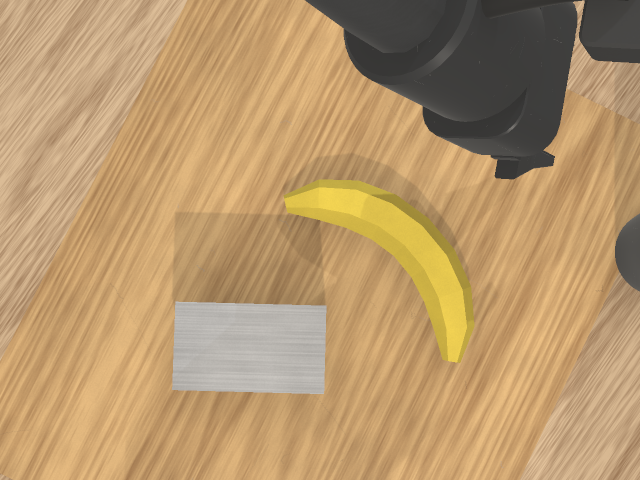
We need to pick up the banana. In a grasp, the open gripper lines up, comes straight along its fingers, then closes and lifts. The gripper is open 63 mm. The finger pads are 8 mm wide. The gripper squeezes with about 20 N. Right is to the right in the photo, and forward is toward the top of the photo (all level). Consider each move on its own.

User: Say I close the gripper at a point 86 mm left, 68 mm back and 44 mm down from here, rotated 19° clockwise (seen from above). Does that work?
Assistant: Yes.

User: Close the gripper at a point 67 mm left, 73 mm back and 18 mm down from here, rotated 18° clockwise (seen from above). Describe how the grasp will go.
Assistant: The fingers miss it, and close on air.

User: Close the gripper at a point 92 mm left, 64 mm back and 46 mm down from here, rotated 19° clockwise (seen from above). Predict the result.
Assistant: It's held firmly, and lifts cleanly.
